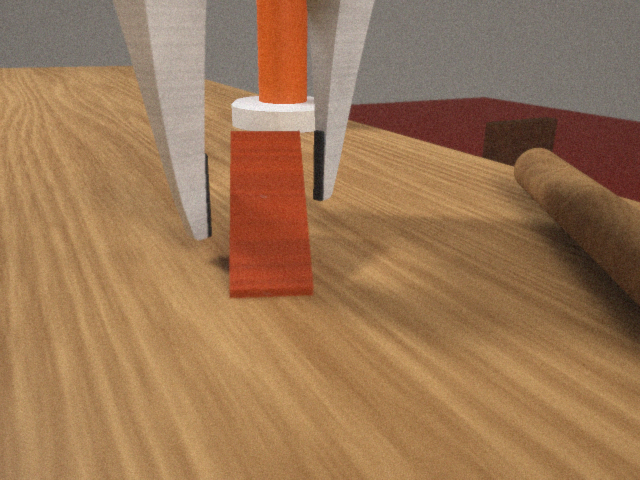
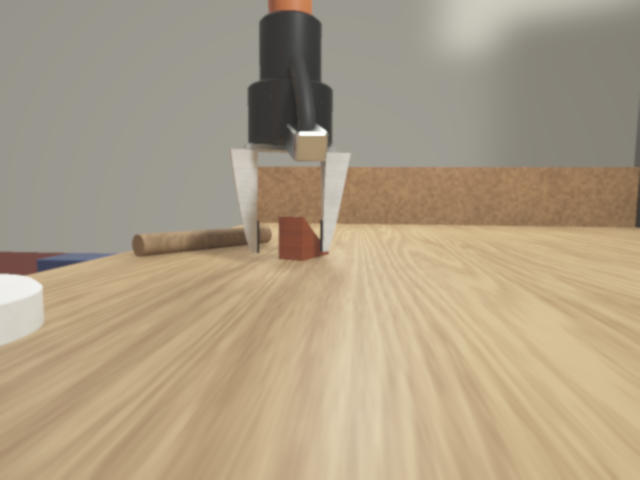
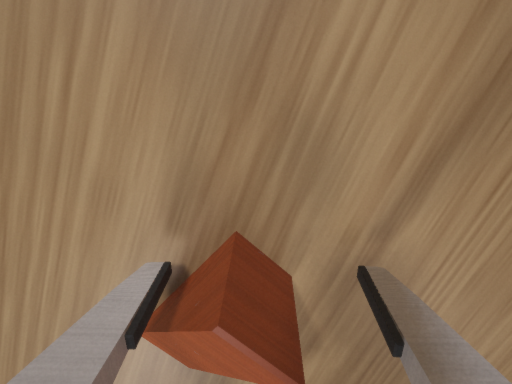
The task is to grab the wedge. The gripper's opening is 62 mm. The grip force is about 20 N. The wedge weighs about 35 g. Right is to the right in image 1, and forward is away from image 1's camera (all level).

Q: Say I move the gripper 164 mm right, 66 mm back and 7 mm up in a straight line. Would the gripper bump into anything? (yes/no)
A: yes
